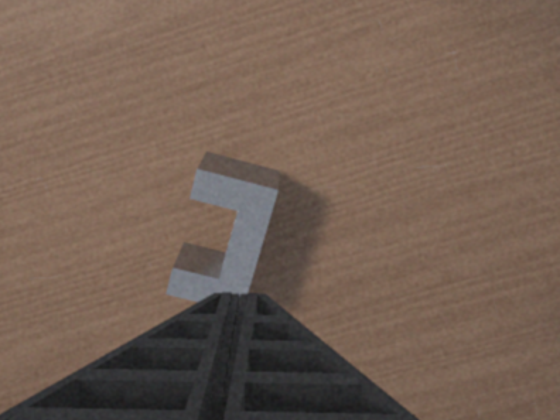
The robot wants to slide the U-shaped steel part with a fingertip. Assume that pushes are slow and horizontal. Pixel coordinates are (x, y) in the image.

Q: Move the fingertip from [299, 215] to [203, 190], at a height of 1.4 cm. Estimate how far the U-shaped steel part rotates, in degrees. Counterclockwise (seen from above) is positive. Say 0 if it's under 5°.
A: 52
